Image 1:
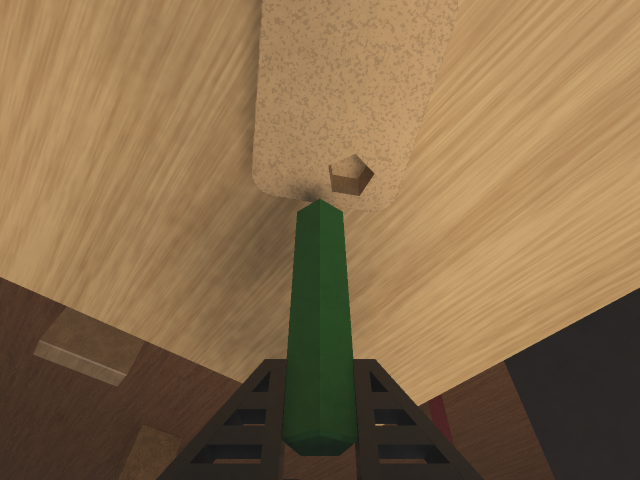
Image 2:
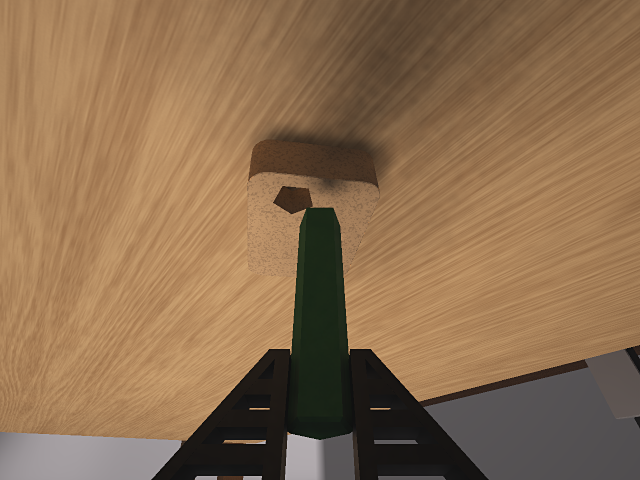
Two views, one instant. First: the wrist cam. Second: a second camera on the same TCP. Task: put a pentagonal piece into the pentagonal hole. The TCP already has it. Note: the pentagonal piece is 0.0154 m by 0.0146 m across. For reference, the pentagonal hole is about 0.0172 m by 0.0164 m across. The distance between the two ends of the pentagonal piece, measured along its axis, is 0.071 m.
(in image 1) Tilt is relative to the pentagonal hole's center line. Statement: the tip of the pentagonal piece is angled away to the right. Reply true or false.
false
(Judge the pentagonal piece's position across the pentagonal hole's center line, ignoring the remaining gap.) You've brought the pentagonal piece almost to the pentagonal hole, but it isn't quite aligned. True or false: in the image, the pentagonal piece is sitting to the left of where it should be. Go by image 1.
True
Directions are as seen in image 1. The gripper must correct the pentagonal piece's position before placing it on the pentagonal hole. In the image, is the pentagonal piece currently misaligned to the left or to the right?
To the left
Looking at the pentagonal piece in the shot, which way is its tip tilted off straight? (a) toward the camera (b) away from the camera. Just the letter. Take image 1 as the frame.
a
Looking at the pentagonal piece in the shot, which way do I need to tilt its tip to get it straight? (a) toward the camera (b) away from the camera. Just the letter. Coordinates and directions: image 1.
b
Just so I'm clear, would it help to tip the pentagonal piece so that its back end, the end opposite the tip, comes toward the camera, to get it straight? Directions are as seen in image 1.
Yes
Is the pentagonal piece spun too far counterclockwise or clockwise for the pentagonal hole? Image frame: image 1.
Counterclockwise
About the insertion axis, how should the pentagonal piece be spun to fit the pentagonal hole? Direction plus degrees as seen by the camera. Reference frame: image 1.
CW 9.4°
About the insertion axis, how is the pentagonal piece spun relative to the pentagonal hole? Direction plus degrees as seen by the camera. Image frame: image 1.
CCW 9.4°
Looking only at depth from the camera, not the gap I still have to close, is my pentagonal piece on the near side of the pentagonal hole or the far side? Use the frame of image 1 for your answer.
It's on the far side.
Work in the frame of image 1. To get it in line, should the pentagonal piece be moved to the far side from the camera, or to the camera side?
To the camera side, 6 mm.
